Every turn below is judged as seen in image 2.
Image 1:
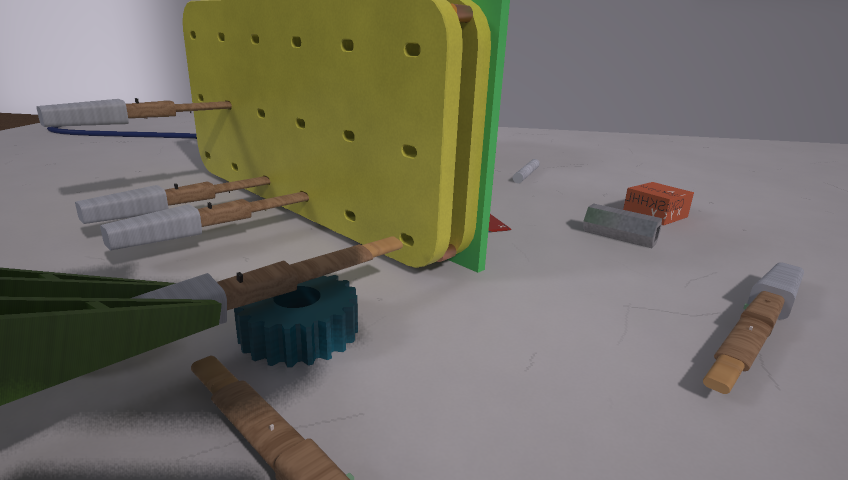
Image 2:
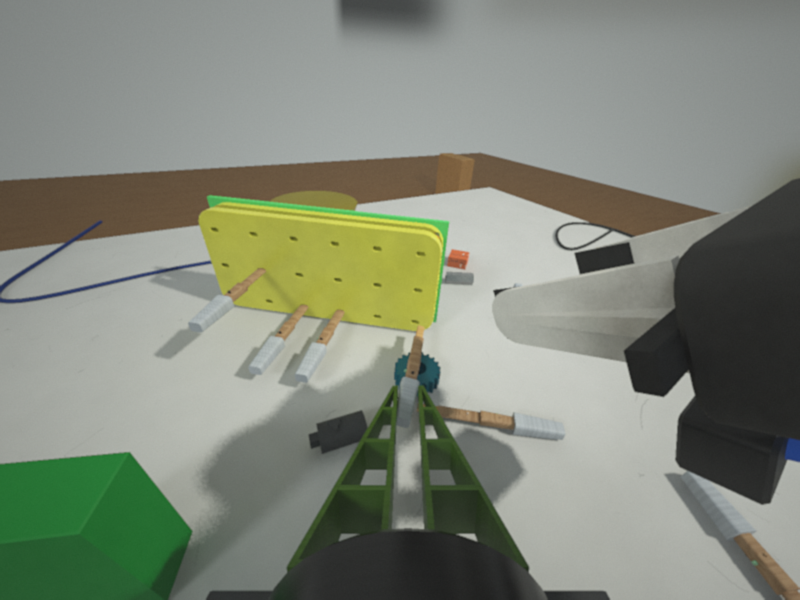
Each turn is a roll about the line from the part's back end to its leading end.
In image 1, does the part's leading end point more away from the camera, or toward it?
away
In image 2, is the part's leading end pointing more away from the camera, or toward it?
away
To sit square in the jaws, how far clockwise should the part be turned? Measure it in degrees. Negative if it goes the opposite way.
-14
